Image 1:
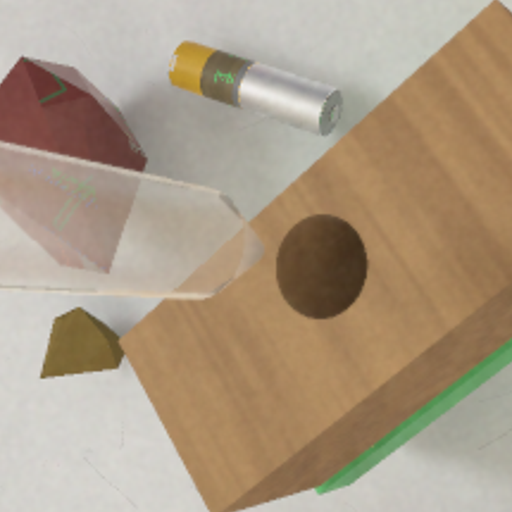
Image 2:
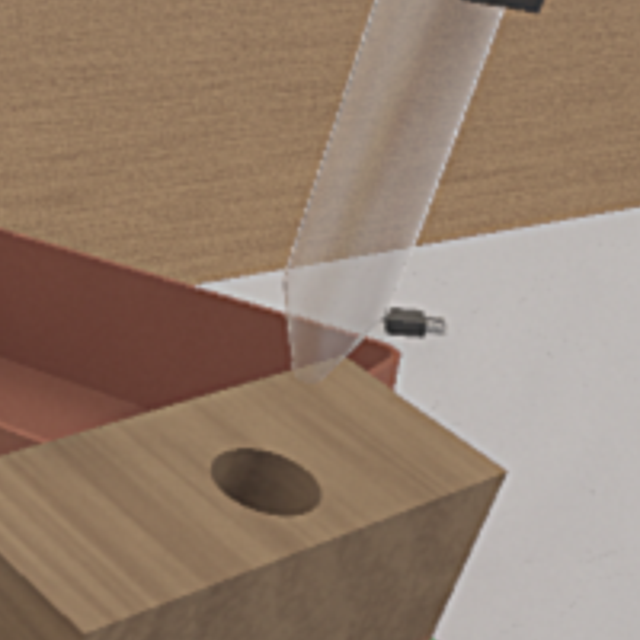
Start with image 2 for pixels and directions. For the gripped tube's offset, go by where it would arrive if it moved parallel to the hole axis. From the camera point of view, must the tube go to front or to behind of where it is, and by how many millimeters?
To behind, 1.4 mm
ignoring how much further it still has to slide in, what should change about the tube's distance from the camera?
make it farther
